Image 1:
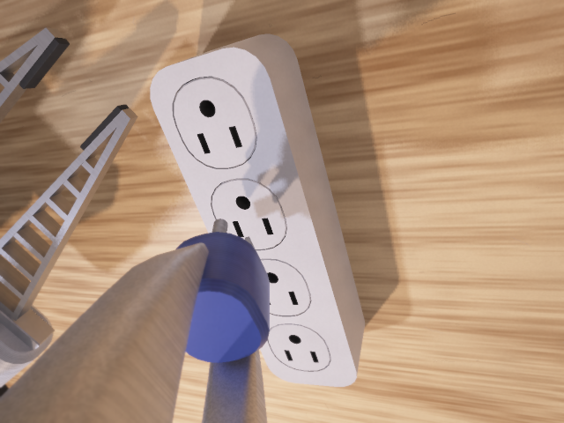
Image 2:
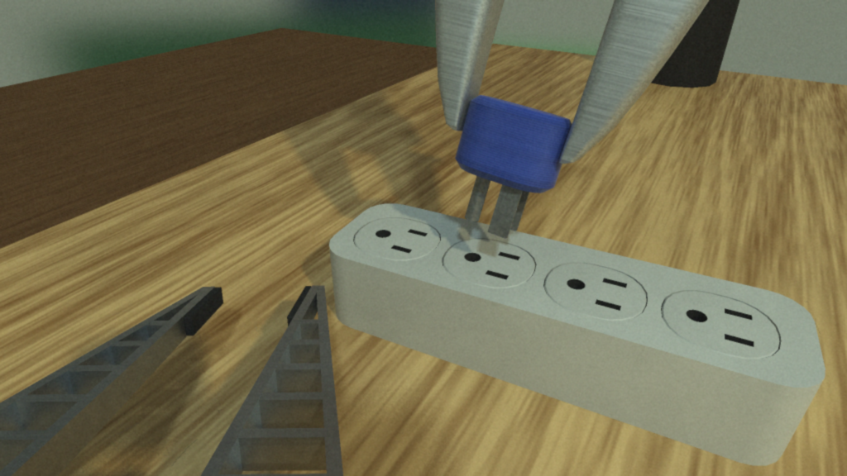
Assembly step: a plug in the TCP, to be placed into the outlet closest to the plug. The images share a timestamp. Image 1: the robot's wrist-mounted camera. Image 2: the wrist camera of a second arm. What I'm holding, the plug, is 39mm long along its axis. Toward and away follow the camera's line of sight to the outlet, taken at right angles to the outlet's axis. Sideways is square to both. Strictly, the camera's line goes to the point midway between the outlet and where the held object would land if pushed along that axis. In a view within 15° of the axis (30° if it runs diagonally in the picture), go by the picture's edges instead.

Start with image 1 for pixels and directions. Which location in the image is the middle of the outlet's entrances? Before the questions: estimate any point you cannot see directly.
(248, 216)
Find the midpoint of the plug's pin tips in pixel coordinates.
(227, 236)
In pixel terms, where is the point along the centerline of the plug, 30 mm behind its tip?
(217, 303)
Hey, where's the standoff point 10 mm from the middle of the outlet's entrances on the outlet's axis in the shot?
(237, 231)
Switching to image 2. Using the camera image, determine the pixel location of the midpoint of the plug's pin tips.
(487, 226)
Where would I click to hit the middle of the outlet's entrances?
(488, 261)
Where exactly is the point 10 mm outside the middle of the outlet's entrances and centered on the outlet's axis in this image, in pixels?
(490, 236)
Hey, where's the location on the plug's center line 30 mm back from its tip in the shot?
(515, 135)
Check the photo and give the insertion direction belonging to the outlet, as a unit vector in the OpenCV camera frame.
[-0.01, 0.86, 0.52]
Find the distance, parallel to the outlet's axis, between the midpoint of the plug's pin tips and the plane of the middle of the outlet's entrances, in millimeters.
14.4 mm
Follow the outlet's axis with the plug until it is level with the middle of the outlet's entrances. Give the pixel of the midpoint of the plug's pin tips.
(484, 263)
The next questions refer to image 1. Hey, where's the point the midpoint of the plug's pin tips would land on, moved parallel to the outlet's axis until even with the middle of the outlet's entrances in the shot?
(243, 215)
